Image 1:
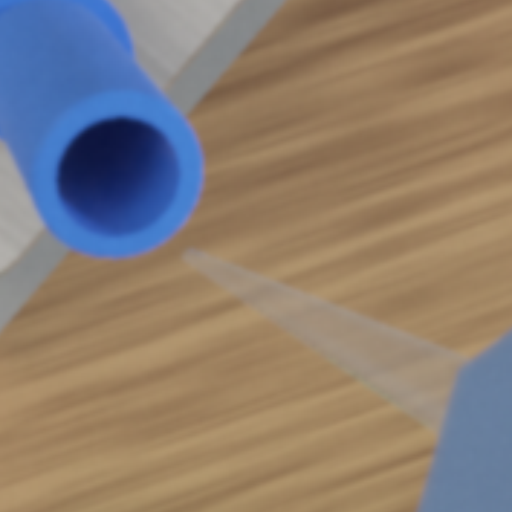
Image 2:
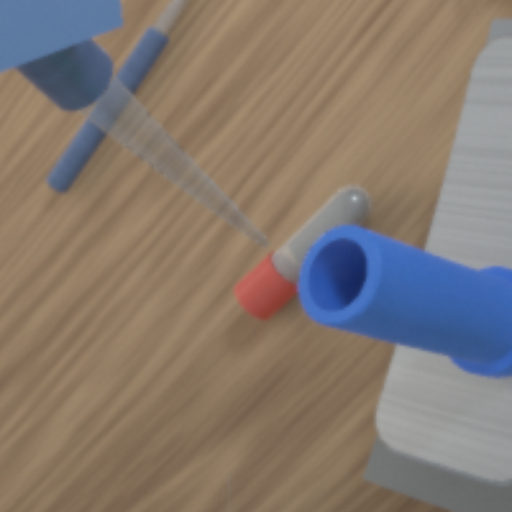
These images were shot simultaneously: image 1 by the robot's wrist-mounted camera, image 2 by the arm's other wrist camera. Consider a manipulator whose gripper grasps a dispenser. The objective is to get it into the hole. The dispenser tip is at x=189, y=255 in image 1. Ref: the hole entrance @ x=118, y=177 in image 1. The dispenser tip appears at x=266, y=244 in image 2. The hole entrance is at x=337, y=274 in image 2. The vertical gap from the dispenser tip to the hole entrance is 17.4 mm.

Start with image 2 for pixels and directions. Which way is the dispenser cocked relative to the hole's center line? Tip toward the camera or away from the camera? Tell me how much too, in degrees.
8.8 degrees away
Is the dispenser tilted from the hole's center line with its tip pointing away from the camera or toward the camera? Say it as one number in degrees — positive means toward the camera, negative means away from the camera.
-8.8
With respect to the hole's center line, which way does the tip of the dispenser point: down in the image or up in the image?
Down
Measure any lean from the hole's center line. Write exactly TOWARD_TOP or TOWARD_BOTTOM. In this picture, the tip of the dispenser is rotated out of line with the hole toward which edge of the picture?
TOWARD_BOTTOM
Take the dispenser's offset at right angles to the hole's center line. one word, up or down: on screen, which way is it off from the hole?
up
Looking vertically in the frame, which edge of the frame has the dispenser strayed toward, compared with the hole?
The top edge
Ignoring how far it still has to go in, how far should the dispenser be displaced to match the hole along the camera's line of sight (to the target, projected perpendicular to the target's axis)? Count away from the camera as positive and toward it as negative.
+2.3 mm
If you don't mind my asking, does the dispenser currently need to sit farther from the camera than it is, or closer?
farther
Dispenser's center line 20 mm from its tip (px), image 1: x=331, y=331
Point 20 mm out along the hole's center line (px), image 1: x=168, y=256
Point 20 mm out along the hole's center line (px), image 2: x=239, y=241
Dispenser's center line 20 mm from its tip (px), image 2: x=185, y=173
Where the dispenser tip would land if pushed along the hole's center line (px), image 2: x=350, y=273
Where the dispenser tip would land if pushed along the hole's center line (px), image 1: x=143, y=187
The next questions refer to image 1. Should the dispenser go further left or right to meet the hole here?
left
